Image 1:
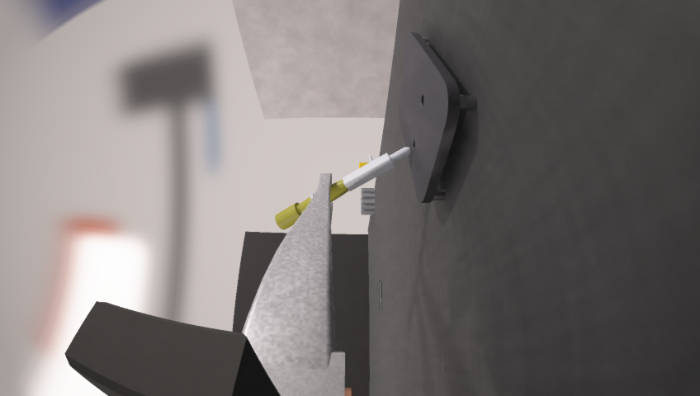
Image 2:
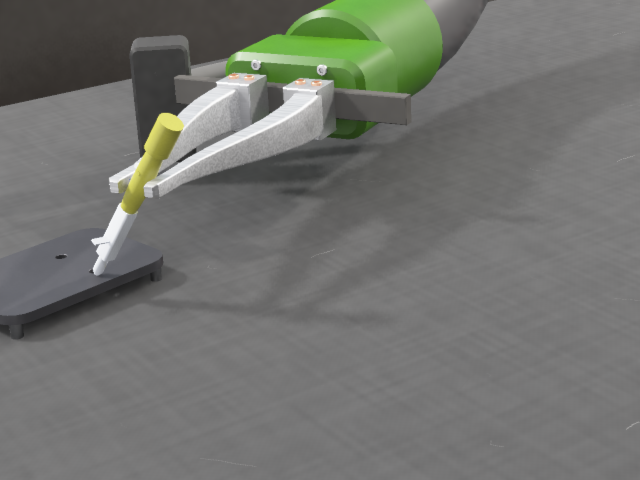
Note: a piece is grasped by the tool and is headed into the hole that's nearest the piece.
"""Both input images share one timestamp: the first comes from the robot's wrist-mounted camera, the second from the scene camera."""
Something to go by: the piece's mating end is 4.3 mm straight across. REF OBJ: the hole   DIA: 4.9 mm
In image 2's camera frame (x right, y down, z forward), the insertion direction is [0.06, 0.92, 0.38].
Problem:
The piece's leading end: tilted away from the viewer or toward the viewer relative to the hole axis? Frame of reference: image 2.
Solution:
Away
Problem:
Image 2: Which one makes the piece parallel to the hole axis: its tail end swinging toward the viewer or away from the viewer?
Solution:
Away
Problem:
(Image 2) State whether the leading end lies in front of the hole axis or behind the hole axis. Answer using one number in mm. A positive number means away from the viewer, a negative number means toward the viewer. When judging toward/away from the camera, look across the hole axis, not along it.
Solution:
-5.1
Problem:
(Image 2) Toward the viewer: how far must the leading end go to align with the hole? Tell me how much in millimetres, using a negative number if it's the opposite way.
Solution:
-5.1
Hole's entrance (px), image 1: [413, 144]
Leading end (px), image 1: [410, 149]
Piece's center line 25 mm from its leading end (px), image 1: [366, 173]
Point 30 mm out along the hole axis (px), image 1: [349, 143]
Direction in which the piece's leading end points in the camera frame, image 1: [0.84, -0.46, -0.28]
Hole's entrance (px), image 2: [94, 270]
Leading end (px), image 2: [96, 273]
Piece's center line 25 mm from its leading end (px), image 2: [118, 229]
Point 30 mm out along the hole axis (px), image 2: [85, 201]
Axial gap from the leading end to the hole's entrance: 0.8 mm
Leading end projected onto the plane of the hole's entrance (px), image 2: [96, 275]
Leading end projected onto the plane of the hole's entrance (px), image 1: [411, 149]
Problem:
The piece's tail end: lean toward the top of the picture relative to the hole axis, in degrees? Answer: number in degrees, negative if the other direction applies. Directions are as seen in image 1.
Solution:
-31
